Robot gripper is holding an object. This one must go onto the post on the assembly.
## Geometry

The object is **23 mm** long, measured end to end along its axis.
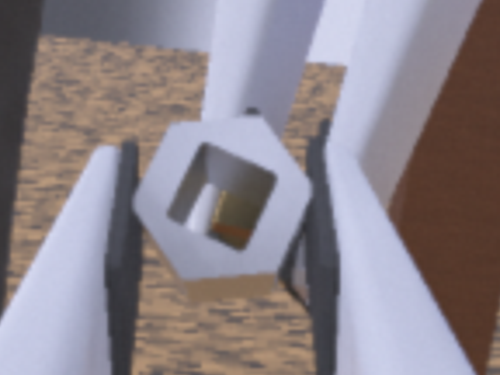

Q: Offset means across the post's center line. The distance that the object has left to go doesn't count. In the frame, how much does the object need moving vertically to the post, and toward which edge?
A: 4.8 mm, toward the top edge
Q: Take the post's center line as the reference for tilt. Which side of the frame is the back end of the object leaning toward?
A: Right
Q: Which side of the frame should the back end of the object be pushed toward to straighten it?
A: Left
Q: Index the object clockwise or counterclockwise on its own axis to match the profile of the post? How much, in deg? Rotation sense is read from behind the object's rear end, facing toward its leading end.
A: counterclockwise, 8 degrees
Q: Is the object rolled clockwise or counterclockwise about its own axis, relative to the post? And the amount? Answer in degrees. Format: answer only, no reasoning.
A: clockwise, 8 degrees
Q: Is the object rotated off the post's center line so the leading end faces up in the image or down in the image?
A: up
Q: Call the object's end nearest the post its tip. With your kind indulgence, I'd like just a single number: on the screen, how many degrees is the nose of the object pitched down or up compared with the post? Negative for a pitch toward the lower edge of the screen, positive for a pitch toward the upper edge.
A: +6°
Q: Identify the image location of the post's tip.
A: (248, 202)
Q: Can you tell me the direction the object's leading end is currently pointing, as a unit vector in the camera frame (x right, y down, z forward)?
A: [0.01, 0.32, 0.95]
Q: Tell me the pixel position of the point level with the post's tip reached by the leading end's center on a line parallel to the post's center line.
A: (232, 238)
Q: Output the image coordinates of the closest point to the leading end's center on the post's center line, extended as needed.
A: (240, 194)
